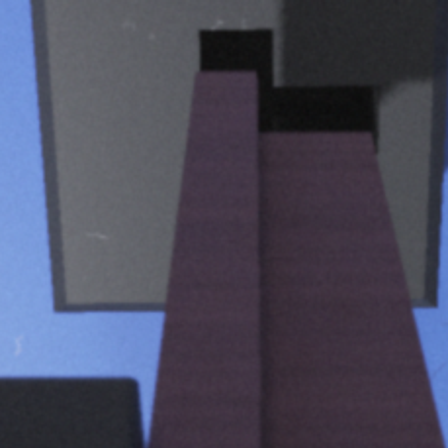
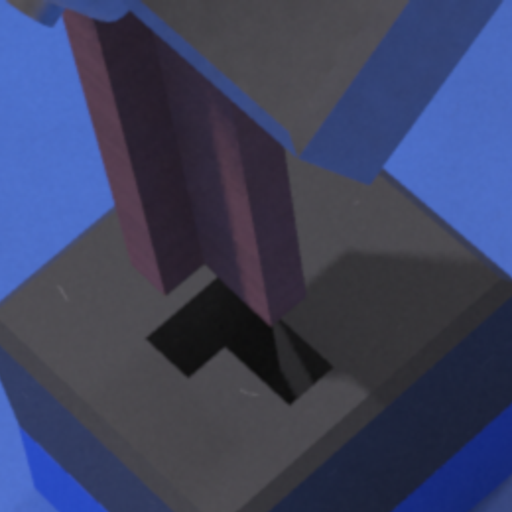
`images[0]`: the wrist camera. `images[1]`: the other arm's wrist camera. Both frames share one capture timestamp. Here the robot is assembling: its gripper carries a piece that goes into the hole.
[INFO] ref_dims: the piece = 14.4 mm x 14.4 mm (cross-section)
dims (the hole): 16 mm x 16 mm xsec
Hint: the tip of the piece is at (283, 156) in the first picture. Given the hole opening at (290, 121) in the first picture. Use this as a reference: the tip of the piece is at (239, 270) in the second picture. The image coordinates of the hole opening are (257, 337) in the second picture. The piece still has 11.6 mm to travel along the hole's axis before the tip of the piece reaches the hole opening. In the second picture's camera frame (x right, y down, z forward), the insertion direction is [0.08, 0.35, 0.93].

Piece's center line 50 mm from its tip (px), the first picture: (297, 394)
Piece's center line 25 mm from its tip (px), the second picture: (207, 112)
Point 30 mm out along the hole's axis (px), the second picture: (223, 163)
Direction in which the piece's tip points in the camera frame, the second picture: [0.08, 0.35, 0.93]
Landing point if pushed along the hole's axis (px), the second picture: (251, 332)
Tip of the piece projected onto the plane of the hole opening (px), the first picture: (281, 121)

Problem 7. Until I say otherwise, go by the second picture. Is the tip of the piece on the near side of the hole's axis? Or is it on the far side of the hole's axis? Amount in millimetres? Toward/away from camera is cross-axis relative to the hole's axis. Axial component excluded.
Far side, 0.7 mm

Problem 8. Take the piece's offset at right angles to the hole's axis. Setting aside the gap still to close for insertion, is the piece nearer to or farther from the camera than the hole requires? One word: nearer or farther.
farther

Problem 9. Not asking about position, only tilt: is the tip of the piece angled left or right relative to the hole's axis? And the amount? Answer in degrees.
Left, 0.1°

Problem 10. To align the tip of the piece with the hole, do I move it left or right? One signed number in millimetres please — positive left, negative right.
-0.5

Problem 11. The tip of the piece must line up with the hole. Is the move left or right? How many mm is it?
Right, 0.5 mm
